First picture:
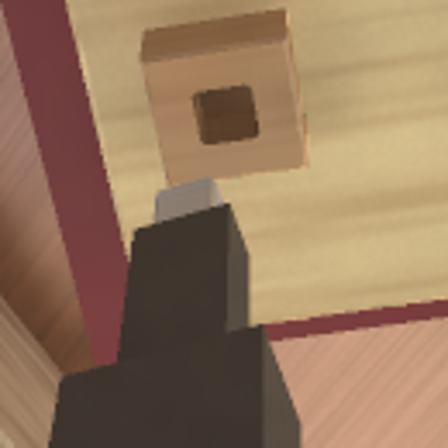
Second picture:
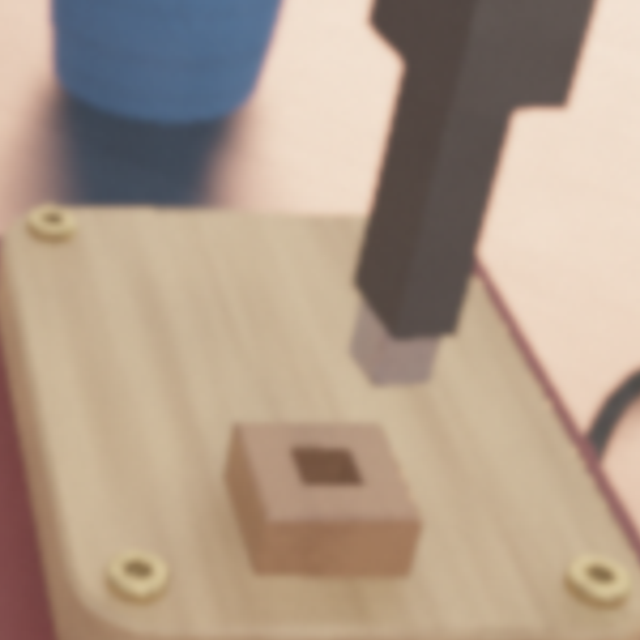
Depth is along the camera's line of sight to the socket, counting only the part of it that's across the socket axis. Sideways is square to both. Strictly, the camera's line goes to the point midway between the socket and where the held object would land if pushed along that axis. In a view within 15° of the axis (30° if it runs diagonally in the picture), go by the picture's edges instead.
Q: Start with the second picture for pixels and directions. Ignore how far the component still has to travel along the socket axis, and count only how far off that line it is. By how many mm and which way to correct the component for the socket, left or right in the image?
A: 3.0 mm left
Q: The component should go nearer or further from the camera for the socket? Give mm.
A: Further, 2.0 mm.
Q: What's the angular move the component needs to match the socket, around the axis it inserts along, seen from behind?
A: 8 degrees clockwise
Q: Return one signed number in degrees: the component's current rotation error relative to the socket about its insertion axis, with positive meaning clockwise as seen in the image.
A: -8
